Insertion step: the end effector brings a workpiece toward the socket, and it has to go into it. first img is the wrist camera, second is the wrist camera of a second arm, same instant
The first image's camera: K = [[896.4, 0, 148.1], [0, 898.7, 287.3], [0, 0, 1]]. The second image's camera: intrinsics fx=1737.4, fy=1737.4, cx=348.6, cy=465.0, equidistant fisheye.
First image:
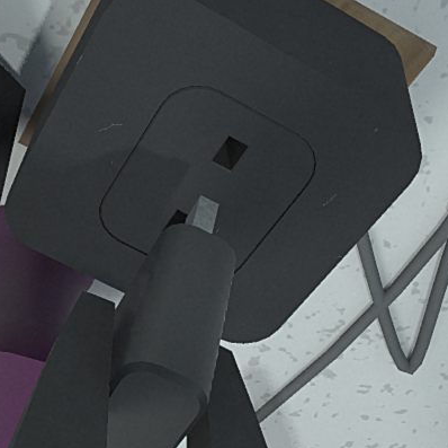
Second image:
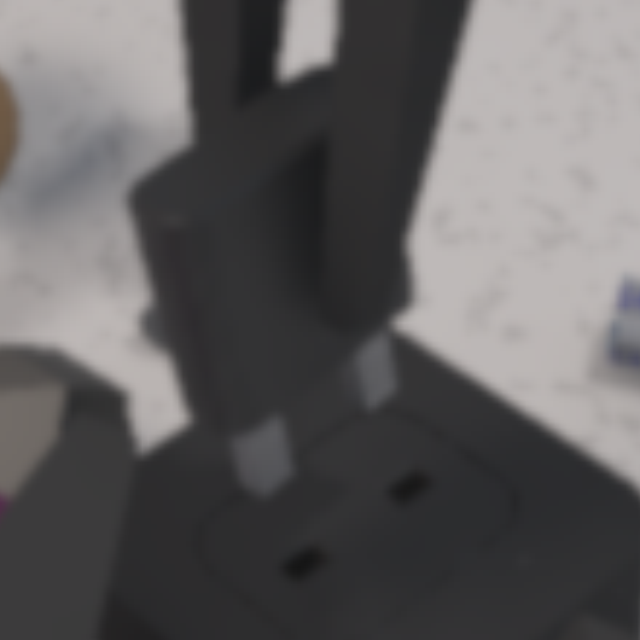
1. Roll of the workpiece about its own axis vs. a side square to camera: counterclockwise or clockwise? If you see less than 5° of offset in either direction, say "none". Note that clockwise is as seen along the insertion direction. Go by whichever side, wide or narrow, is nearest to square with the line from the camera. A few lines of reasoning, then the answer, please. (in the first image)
Across its tip, its midline runs from [170, 243] to [187, 252]
Square to the camera, that would run from [169, 245] to [188, 250]
So it's rolled about 13° clockwise
=> Clockwise
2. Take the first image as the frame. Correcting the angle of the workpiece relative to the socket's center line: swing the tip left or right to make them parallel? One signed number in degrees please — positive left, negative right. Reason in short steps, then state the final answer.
Tip at [179, 247]
50 mm back along its center line: [127, 431]
If it were straight, that would be at [151, 434]
The difference has a component of 24.5 px left
At about 6.18 px/mm, that's 24.5 / 6.18 = 4.0 mm
Its rear end leans asin(4.0 / 50) = 5° that way, so its tip points right
=> +5
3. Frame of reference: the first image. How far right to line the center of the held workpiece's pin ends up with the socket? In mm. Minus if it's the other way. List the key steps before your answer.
Tip at [179, 247], socket at [203, 191]
Gap along the axis ≈ 18.7 mm
Pushed straight in, it lands at [186, 196]
Its miss has a component of 16.1 px left
Scale that way ≈ 4.56 px/mm
Offset = 16.1 / 4.56 = 3.5 mm
=> +3.5
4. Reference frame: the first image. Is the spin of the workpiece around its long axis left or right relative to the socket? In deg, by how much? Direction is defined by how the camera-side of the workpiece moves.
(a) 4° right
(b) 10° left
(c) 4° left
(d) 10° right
c
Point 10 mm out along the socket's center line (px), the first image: [200, 217]
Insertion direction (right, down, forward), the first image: [0.11, -0.64, 0.76]
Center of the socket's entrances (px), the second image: [357, 522]
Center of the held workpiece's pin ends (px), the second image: [321, 438]
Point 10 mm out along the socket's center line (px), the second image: [352, 477]
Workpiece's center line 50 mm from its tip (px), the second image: [261, 158]
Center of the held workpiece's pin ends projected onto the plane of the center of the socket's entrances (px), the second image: [331, 524]
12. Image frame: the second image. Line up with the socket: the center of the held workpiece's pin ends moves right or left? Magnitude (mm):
Right, 4.0 mm
